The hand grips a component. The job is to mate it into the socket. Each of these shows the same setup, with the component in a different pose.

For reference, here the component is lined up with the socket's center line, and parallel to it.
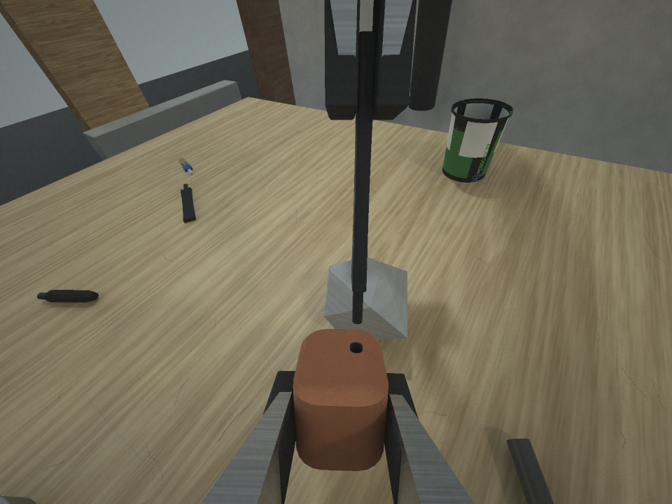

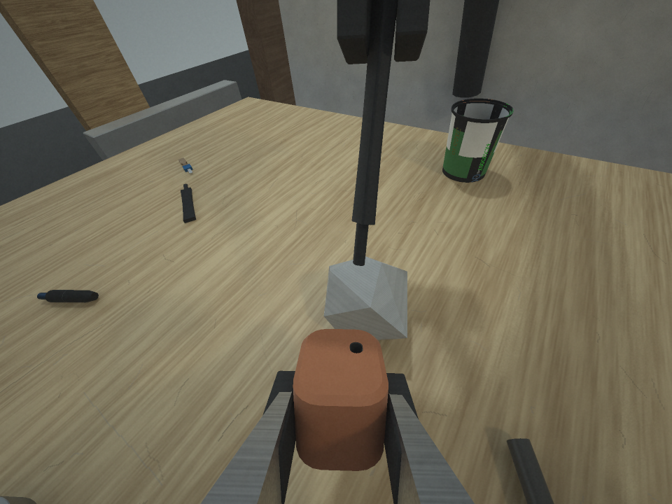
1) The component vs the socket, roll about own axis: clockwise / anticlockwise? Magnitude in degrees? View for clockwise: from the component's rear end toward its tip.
anticlockwise, 13.1 degrees
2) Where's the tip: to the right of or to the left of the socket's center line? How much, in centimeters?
left, 0.01 cm
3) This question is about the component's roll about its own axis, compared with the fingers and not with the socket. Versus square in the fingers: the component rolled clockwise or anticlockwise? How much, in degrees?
anticlockwise, 21.6 degrees
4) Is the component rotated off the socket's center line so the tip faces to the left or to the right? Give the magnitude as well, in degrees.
left, 3.7 degrees
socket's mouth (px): [356, 347]
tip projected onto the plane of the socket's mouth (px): [356, 341]
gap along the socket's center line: 2.85 cm

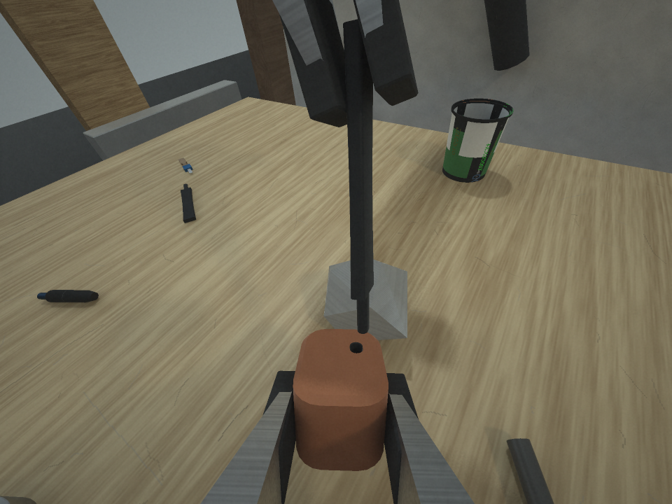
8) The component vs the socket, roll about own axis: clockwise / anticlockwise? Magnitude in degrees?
clockwise, 18.7 degrees
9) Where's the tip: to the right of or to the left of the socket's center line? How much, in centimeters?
right, 0.20 cm
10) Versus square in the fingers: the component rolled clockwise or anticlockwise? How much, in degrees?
0.0 degrees
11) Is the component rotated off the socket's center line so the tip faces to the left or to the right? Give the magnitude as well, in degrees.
right, 2.6 degrees
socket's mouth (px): [356, 347]
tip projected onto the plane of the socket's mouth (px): [362, 358]
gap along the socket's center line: 1.05 cm

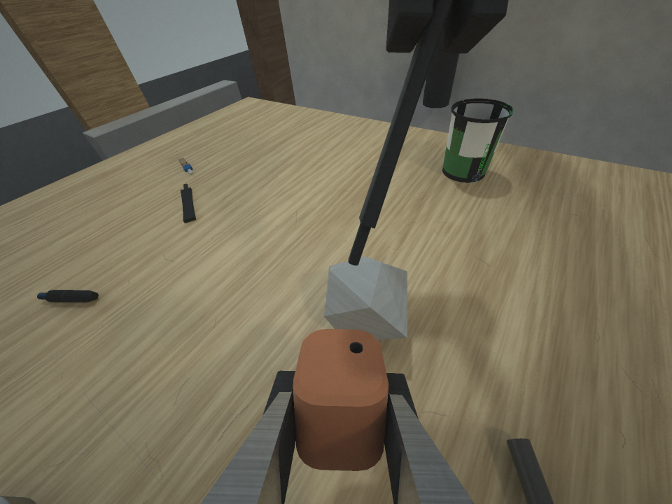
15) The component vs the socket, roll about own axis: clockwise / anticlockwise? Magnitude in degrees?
clockwise, 0.7 degrees
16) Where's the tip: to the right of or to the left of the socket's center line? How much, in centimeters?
left, 0.18 cm
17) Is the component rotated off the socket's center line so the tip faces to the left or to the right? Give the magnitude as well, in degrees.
left, 16.3 degrees
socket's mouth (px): [356, 347]
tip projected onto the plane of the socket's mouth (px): [350, 345]
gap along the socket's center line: 2.98 cm

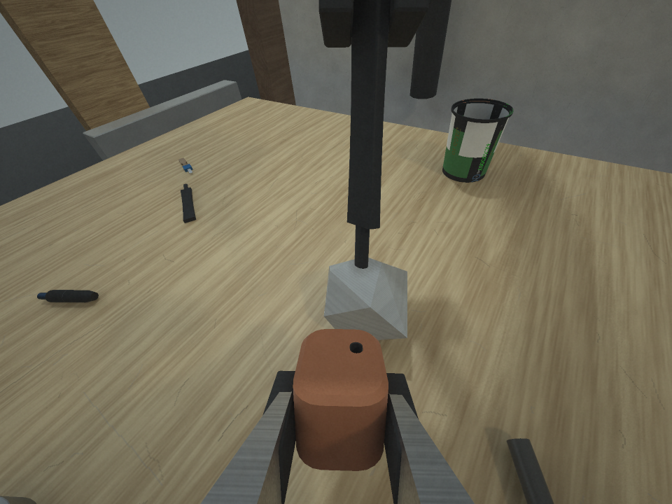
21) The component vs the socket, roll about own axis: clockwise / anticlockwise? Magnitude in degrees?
anticlockwise, 31.8 degrees
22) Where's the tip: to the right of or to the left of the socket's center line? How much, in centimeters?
right, 0.07 cm
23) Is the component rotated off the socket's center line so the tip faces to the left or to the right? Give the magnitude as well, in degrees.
0.0 degrees
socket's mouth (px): [356, 347]
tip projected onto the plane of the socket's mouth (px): [358, 344]
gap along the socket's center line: 2.85 cm

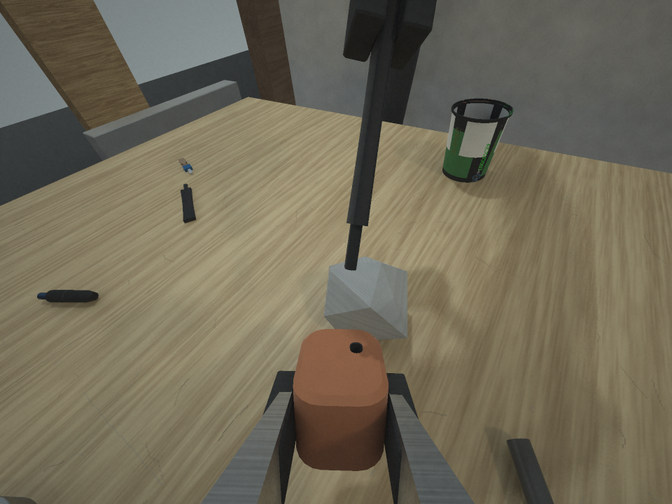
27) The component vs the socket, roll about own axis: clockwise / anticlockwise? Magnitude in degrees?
anticlockwise, 8.2 degrees
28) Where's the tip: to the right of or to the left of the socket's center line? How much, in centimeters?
left, 0.26 cm
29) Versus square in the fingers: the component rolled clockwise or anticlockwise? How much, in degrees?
0.0 degrees
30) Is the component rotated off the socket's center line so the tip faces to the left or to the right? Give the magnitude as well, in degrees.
left, 6.6 degrees
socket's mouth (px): [356, 347]
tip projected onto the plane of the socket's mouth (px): [348, 353]
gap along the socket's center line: 2.94 cm
